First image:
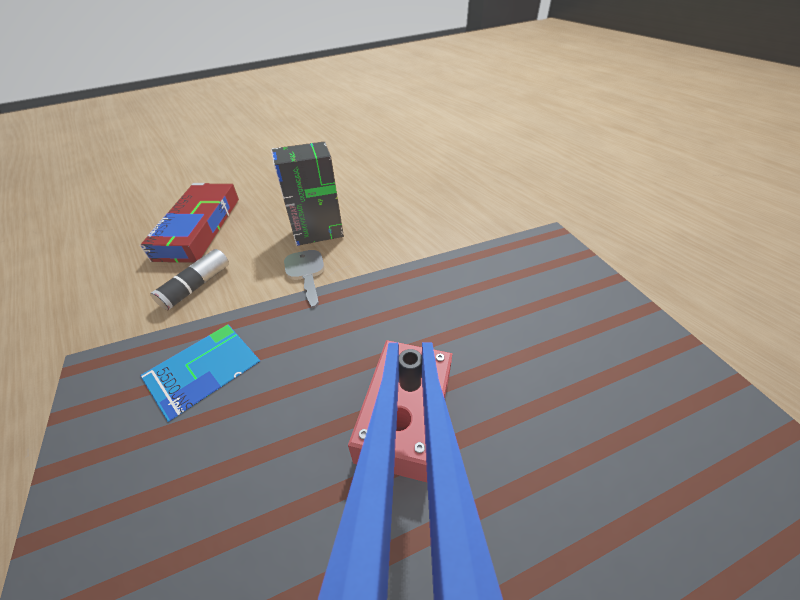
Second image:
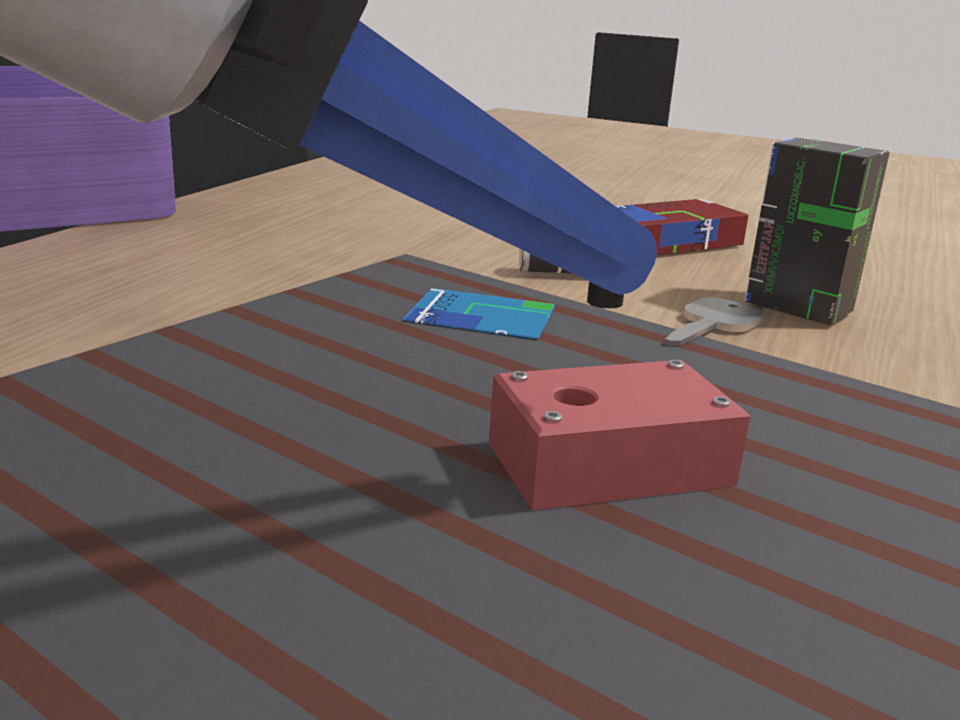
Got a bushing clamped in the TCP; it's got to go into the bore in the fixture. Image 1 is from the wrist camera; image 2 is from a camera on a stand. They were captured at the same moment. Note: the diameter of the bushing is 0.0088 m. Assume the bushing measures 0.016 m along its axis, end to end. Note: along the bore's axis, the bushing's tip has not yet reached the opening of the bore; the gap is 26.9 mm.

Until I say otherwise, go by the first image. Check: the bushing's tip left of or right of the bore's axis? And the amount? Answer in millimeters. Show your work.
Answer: Bottom at (410, 381), bore at (398, 418)
Gap along the axis ≈ 26.9 mm
Pushed straight in, it lands at (410, 414)
Its miss has a component of 11.8 px right
Scale that way ≈ 2.25 px/mm
Offset = 11.8 / 2.25 = 5.2 mm
Answer: Right, 5.2 mm
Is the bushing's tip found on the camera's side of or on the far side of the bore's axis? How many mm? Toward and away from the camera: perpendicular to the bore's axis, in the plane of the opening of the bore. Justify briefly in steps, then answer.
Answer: The first image: bottom at (410, 381), bore at (398, 418)
The second image: bottom at (604, 302), bore at (574, 395)
Let g be the gap along the axis, d the offset away from the first image's camera, and s the offset to the right in the first image
s ≈ 5.2 mm
In the first image it looks 13.3 mm out along the axis: 0.44 g + 0.9 d - 0.03 s = 13.3
In the second image it looks 23.2 mm out along the axis: 0.91 g + 0.27 d - 0.32 s = 23.2
Solving: g = 26.8 mm, d = 1.9 mm
Answer: Far side, 1.9 mm
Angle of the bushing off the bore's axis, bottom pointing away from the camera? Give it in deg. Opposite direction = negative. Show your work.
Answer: If it were straight, the bushing would be seen about 31° from end-on
It's seen about 31° from end-on
Its top leans 31 - 31 = 0°
Answer: 0
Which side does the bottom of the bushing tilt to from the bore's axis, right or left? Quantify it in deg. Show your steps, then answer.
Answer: Bottom at (410, 381)
10 mm back along its center line: (410, 367)
If it were straight, that would be at (410, 367)
The difference has a component of 0.0 px right
At about 2.68 px/mm, that's 0.0 / 2.68 = 0.0 mm
Its top leans asin(0.0 / 10) = 0° that way
Answer: 0°
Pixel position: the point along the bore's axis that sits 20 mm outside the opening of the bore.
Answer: (397, 395)
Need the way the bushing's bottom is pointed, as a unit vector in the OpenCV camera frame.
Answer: [0.00, 0.69, 0.73]
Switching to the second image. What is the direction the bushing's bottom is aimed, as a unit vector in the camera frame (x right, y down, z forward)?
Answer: [-0.05, 0.92, 0.39]
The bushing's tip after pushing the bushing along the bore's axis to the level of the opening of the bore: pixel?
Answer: (593, 401)
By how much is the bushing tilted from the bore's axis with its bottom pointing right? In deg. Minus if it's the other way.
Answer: 0
